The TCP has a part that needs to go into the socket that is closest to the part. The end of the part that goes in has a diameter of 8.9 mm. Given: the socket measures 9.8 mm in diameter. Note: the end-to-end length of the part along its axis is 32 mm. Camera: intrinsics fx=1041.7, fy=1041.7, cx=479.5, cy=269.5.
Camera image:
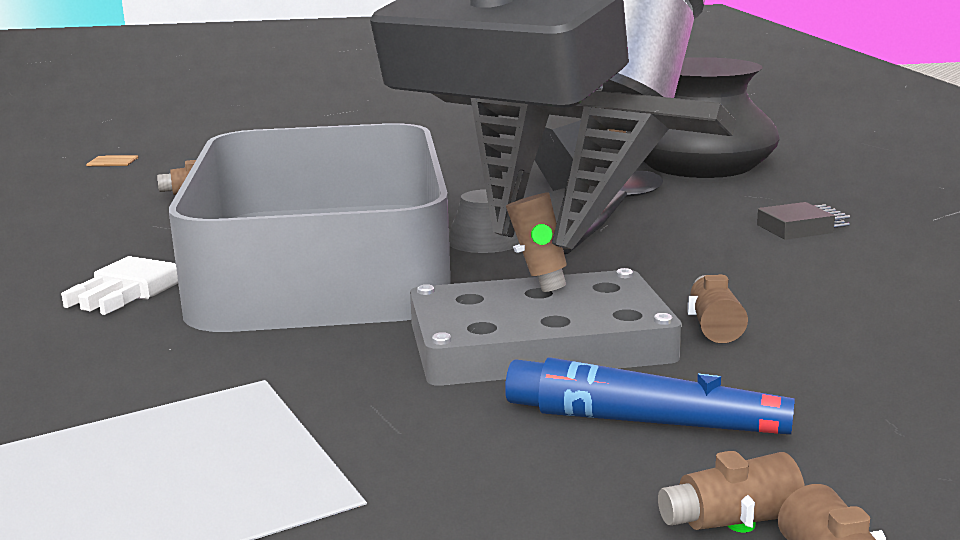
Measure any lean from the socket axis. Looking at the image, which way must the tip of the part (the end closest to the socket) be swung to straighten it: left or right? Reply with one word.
left
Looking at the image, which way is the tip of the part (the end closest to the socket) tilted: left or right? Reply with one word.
right
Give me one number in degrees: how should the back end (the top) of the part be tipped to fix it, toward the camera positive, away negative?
+11.1°
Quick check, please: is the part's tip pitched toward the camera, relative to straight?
Yes
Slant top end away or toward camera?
toward
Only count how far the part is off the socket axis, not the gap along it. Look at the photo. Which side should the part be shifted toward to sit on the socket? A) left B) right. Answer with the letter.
A
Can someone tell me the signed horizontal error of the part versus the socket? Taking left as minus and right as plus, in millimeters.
+5.4 mm
